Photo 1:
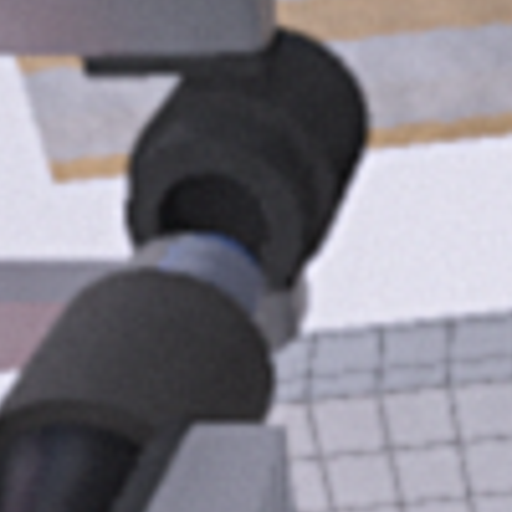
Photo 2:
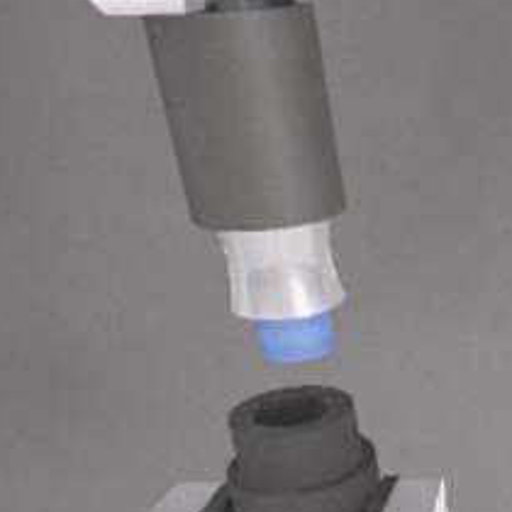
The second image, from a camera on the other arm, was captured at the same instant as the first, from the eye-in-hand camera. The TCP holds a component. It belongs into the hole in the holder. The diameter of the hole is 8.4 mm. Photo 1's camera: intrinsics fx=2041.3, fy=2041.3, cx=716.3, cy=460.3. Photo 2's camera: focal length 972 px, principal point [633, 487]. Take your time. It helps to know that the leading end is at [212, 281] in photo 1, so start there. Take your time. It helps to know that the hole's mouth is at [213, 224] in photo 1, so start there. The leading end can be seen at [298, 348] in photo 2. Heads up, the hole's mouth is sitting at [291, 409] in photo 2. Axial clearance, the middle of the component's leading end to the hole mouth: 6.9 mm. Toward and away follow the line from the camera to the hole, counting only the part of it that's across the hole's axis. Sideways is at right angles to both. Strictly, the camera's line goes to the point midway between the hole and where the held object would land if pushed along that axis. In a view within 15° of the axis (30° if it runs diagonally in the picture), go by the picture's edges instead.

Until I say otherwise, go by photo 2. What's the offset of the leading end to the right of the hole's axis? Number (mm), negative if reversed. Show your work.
Leading end at [298, 348], hole at [291, 409]
Gap along the axis ≈ 6.9 mm
Pushed straight in, it lands at [309, 404]
Its miss has a component of 18.7 px right
Scale that way ≈ 9.24 px/mm
Offset = 18.7 / 9.24 = 2.0 mm
Answer: 2.0
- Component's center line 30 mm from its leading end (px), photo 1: [103, 479]
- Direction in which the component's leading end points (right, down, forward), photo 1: [0.01, -0.48, 0.88]
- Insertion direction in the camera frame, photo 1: [0.01, -0.48, 0.87]
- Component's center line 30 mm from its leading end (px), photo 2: [238, 53]
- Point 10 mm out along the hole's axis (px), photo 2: [273, 325]
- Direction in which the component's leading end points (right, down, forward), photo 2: [0.02, 0.87, 0.49]
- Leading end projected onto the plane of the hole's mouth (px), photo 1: [232, 245]
